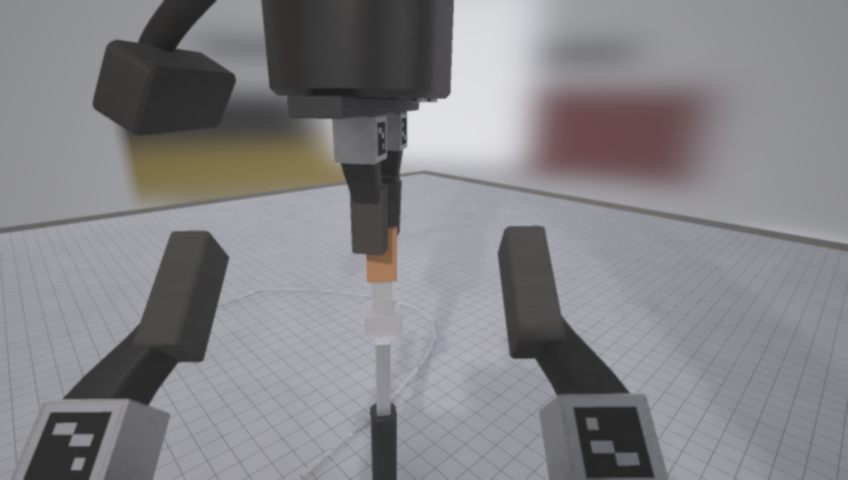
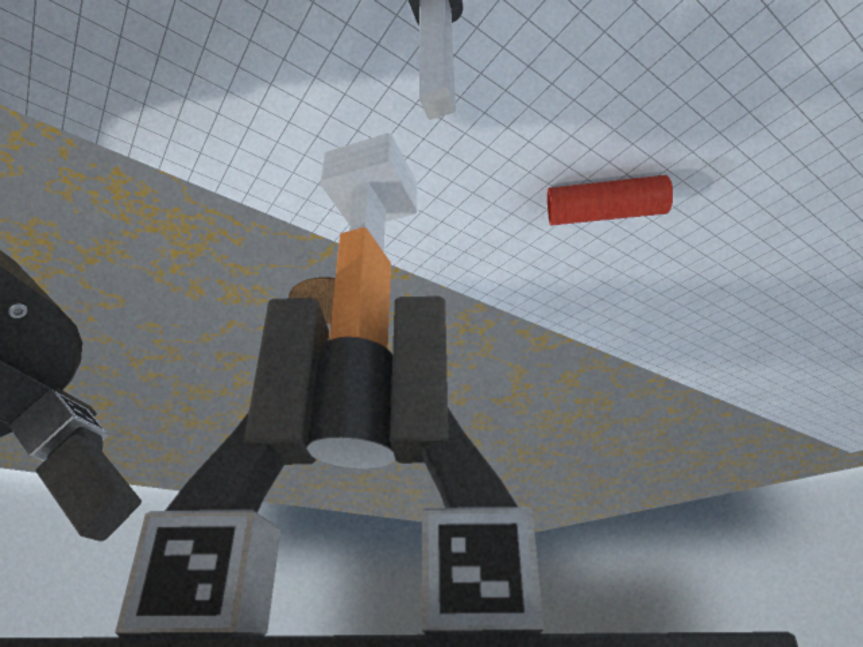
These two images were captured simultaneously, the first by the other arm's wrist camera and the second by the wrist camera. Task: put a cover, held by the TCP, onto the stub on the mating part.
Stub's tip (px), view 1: (382, 340)
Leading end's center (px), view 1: (382, 326)
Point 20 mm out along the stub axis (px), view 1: (382, 308)
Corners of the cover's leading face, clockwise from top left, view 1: (363, 318), (398, 316), (402, 334), (364, 337)
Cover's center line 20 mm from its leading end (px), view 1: (381, 289)
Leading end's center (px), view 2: (372, 169)
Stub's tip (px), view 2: (437, 104)
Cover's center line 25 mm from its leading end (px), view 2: (366, 247)
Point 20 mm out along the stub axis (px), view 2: (438, 158)
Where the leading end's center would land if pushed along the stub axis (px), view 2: (375, 119)
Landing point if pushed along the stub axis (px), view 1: (382, 358)
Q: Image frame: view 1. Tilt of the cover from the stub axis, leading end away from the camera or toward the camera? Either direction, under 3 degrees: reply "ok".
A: ok
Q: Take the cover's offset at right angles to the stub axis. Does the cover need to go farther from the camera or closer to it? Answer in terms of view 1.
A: Farther from the camera, by 17 mm.
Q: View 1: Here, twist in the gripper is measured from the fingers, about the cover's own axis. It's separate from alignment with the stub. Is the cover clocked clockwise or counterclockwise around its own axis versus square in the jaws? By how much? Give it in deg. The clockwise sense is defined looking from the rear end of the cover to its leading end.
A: 19 degrees counterclockwise
